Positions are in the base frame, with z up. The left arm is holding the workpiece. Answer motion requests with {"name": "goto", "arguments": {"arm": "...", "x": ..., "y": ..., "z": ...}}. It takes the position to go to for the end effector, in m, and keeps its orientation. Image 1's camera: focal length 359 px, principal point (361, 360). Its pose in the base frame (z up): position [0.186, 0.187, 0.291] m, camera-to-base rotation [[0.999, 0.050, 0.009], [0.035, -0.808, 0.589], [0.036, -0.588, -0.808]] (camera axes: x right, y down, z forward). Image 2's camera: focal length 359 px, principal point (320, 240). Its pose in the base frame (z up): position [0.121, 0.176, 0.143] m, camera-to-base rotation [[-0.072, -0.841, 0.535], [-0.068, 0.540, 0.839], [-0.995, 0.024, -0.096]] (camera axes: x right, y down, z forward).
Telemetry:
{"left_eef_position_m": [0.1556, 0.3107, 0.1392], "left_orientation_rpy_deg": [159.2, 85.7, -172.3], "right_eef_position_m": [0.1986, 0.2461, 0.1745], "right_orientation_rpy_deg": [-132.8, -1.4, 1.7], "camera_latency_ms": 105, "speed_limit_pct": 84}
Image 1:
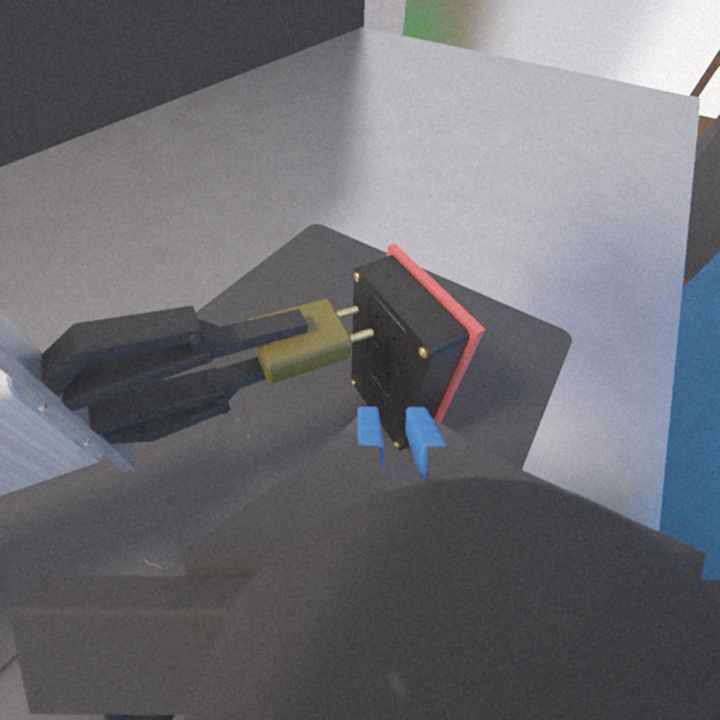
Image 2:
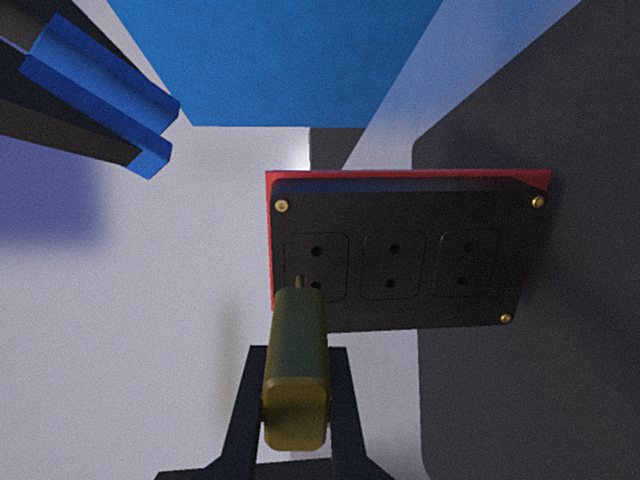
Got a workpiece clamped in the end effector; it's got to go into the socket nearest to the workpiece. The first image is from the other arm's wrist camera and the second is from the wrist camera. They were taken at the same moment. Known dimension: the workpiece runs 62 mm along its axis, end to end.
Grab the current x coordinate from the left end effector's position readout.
0.1556 m
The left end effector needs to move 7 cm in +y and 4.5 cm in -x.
{"name": "goto", "arguments": {"arm": "left", "x": 0.1106, "y": 0.3807, "z": 0.1392}}
